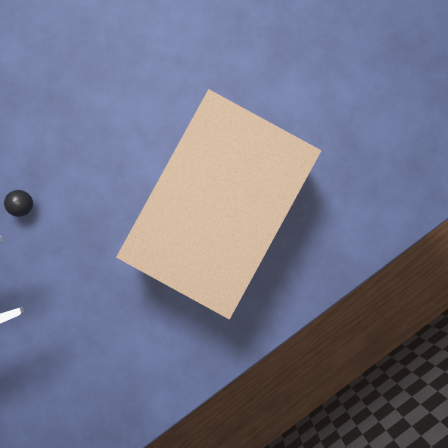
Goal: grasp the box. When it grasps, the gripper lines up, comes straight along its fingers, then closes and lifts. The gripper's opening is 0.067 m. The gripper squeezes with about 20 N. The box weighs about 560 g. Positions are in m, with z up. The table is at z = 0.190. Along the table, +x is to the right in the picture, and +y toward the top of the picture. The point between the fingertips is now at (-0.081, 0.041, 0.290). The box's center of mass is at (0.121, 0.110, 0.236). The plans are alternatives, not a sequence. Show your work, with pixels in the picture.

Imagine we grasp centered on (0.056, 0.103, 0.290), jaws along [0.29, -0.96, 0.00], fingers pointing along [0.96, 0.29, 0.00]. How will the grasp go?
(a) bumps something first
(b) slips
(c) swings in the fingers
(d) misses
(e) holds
Open fingertips: (142, 178) and (162, 243)
Their height above the table: 0.100 m
Way in: clear.
Between the pads: nothing. They close 0.004 m to the side of it.
Answer: d

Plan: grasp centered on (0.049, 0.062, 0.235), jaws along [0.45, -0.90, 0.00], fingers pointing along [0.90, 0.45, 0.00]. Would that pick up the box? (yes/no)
Open fingertips: (139, 223) and (166, 278)
Their height above the table: 0.045 m
Way in: clear.
The fingers overlap it by 0.028 m from their tips.
They meet a corner or a slope.
That's too steep for friction to hold.
Answer: no
